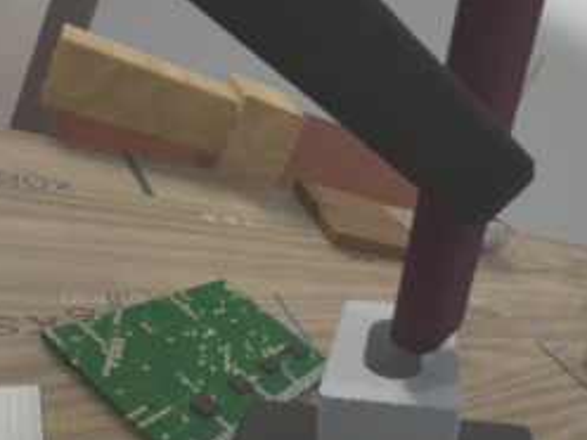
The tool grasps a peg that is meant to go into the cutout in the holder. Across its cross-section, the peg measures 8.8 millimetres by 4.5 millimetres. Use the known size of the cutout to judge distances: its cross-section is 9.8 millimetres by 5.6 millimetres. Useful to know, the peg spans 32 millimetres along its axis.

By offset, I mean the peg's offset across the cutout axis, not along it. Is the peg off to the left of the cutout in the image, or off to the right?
It's off to the right.

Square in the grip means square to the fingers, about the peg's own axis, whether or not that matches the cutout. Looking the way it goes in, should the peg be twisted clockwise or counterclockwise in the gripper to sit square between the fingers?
It should be twisted counterclockwise in the gripper.

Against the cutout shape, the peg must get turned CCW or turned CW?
CCW

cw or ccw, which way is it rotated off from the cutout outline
cw

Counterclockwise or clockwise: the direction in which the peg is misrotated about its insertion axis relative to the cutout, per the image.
clockwise

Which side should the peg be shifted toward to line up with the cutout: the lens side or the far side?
the far side

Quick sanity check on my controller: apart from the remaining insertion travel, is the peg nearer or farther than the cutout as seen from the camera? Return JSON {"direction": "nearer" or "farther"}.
{"direction": "nearer"}

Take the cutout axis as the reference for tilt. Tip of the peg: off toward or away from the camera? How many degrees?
Away, 2°

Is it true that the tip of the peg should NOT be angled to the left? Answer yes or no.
yes

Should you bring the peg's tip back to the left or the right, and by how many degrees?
The right, 6°
